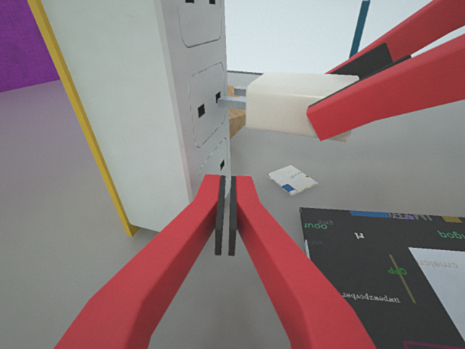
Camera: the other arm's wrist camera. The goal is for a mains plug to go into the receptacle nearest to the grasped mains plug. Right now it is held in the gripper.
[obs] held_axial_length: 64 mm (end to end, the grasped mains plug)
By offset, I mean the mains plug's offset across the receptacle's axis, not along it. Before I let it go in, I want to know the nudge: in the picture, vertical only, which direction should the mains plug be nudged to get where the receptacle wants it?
Down

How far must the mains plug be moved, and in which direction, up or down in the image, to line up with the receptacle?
4.9 mm down

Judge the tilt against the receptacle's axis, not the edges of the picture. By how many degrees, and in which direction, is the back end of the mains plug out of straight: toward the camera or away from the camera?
4°, toward the camera

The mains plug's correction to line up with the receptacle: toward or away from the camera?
Toward

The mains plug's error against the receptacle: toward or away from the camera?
Away
